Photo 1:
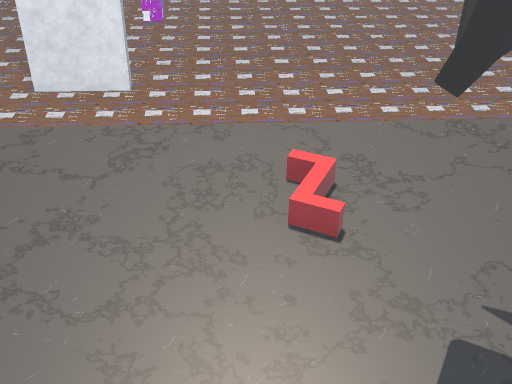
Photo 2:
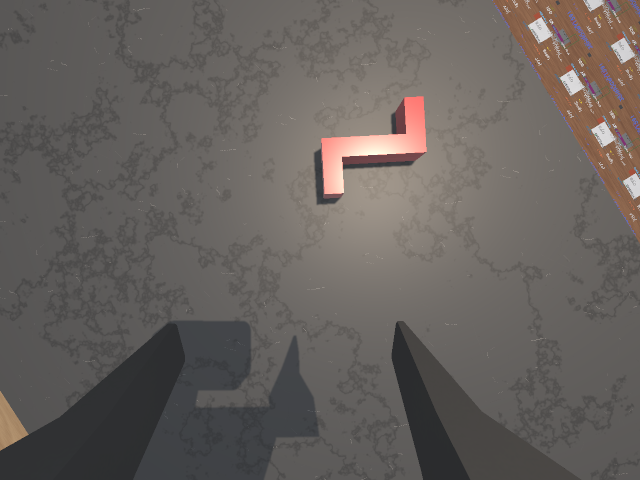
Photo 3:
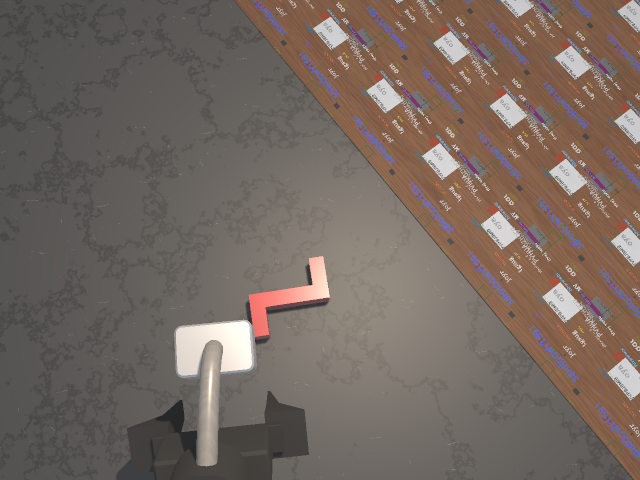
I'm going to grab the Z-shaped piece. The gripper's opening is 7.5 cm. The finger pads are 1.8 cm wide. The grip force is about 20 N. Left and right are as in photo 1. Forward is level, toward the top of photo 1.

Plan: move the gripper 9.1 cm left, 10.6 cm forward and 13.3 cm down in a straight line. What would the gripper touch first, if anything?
Nothing
